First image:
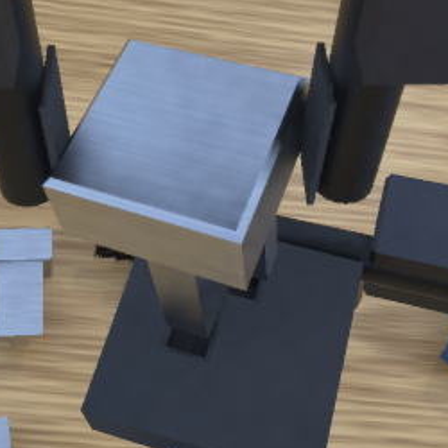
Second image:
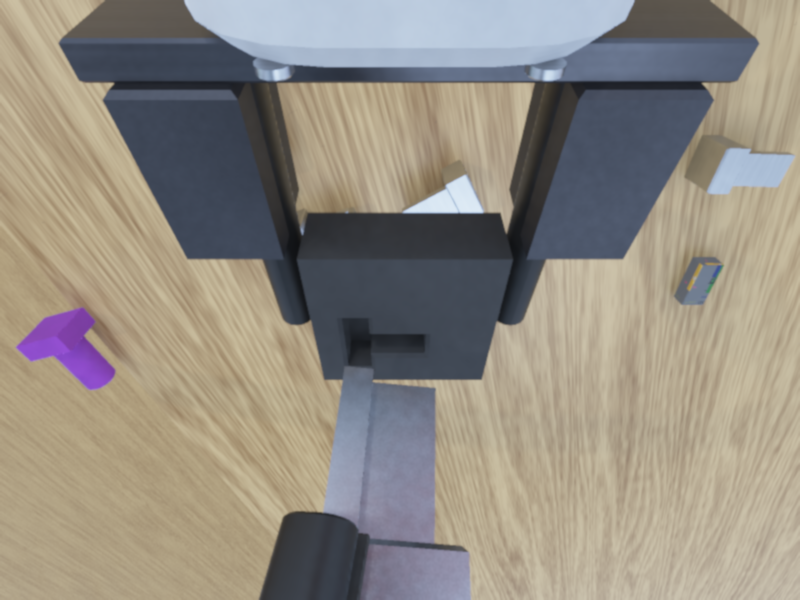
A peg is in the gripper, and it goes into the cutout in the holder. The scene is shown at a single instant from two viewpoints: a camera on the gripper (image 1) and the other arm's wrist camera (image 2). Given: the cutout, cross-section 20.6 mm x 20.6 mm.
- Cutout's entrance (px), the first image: [199, 302]
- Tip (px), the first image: [207, 283]
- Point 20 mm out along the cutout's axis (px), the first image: [197, 262]
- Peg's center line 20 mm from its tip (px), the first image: [197, 227]
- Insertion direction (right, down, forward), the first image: [0.05, 0.52, 0.86]
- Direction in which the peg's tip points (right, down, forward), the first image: [0.12, 0.58, 0.80]
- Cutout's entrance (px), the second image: [385, 346]
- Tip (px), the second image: [389, 391]
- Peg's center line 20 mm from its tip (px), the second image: [382, 482]
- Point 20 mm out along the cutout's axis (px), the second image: [383, 418]
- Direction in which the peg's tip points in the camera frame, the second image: [0.06, -0.80, 0.60]
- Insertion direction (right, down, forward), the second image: [0.00, -0.74, 0.68]
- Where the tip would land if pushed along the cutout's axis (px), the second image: [390, 341]
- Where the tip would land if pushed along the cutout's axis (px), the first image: [208, 311]
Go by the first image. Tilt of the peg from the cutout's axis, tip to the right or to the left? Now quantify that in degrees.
Right, 4 degrees
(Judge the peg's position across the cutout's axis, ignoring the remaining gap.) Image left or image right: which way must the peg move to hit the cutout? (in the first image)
Image left
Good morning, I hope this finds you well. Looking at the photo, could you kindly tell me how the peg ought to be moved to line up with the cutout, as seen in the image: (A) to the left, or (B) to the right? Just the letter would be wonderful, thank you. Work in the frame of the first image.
A
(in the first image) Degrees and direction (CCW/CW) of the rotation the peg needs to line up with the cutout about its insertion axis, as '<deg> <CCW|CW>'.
5 CCW
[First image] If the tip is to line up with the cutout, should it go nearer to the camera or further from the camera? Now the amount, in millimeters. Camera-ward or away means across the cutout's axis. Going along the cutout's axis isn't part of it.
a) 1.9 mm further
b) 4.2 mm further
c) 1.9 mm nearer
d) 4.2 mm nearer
a
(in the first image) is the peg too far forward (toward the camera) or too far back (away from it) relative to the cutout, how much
too far forward, 1.9 mm
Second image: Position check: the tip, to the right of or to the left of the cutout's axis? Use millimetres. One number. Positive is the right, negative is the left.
1.2
